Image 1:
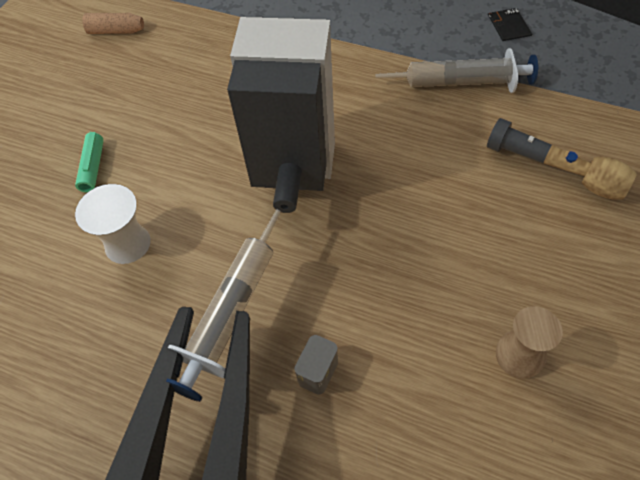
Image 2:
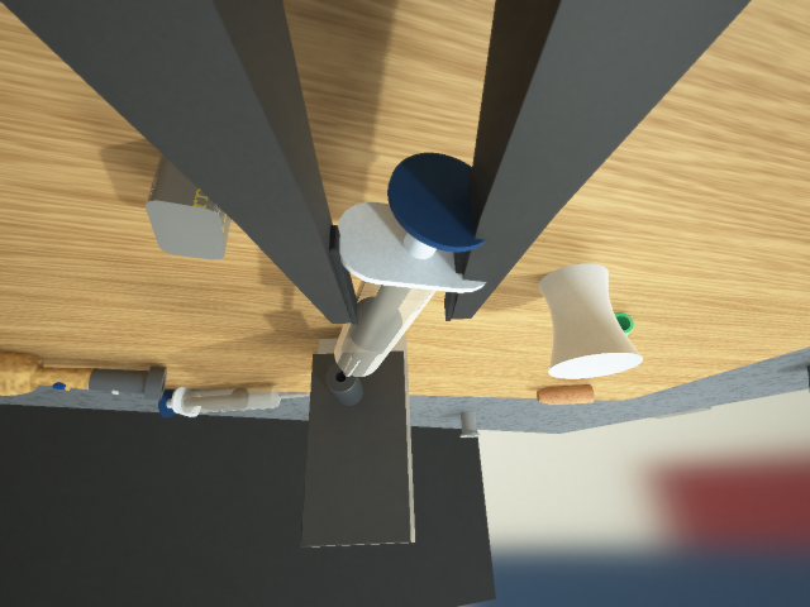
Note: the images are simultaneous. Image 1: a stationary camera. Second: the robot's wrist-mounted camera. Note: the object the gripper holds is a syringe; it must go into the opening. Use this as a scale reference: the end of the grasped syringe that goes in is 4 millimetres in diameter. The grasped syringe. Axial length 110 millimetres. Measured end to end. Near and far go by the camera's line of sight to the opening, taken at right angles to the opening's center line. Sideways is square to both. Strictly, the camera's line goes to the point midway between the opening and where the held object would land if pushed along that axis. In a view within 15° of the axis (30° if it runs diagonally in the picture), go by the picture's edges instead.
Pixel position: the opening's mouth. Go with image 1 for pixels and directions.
(284, 206)
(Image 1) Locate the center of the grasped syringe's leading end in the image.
(278, 211)
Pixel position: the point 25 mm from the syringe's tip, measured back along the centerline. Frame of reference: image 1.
(259, 247)
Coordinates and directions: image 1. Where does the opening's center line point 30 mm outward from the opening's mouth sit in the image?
(276, 253)
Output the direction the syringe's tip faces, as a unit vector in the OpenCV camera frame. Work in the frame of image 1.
[0.38, -0.80, 0.47]
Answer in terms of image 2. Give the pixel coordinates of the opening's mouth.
(340, 376)
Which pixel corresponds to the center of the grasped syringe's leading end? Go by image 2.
(347, 372)
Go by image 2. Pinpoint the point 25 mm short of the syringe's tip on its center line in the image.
(358, 353)
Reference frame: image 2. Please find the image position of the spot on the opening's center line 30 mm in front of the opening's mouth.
(327, 353)
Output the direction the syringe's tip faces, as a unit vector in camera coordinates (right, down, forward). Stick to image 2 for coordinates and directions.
[-0.28, 0.42, 0.86]
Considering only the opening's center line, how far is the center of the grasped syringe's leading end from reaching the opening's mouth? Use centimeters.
0.28 cm
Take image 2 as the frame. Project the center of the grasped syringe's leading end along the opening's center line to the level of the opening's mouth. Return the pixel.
(348, 374)
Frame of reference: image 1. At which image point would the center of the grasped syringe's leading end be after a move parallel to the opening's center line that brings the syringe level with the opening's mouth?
(279, 207)
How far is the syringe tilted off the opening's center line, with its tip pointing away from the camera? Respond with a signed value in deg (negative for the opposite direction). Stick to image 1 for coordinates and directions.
-3.2
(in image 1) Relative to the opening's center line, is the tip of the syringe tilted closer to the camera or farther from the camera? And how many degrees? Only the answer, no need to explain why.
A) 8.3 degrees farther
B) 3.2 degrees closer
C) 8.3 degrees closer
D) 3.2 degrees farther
B
